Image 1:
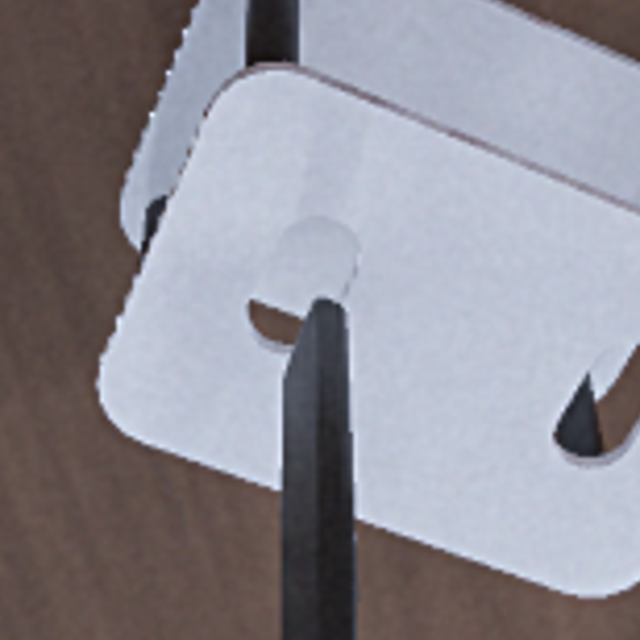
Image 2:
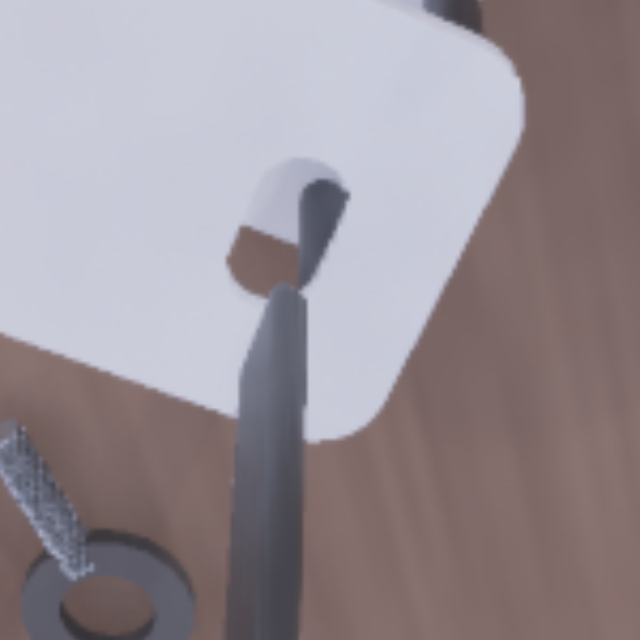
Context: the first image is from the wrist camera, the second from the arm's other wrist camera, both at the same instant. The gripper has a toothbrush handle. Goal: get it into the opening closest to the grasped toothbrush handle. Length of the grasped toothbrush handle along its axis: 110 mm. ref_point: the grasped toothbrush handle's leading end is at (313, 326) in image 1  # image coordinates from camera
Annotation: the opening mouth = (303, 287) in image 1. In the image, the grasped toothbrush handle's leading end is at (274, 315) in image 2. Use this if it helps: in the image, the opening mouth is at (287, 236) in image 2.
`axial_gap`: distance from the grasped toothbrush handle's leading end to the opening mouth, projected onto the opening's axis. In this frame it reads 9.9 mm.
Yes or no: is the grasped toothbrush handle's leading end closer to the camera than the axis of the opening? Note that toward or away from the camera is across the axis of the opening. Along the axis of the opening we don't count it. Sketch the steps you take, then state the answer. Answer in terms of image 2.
Image 2: leading end at (274, 315), opening at (287, 236)
Image 1: leading end at (313, 326), opening at (303, 287)
Let g be the gap along the axis, d the offset away from image 2's camera, and s the offset to the right in image 2
s ≈ -0.8 mm
In image 2 it looks 6.3 mm out along the axis: 0.48 g + 0.88 d = 6.3
In image 1 it looks 3.3 mm out along the axis: 0.49 g - 0.87 d - 0.06 s = 3.3
Solving: g = 9.8 mm, d = 1.8 mm
=> No
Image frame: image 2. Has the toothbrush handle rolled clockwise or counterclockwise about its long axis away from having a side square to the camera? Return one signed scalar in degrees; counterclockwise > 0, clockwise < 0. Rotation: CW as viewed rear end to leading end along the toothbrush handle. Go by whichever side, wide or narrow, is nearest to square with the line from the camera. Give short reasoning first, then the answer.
Across its leading end, its midline runs from (263, 311) to (285, 318)
Square to the camera, that would run from (262, 314) to (286, 315)
So it's rolled about 17° clockwise
=> -17
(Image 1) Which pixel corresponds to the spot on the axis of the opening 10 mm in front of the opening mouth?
(303, 344)
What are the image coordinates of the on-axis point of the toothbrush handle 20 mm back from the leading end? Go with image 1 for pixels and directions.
(316, 455)
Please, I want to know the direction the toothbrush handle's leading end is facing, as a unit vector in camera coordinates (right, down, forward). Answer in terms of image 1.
[-0.01, -0.68, 0.73]
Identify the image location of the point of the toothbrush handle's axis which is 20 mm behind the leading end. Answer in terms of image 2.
(269, 453)
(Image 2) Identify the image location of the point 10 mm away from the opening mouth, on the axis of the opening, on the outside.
(284, 297)
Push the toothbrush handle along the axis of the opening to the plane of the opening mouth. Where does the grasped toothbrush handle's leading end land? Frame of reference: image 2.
(277, 254)
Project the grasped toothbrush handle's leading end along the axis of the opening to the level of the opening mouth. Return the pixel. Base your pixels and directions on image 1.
(312, 270)
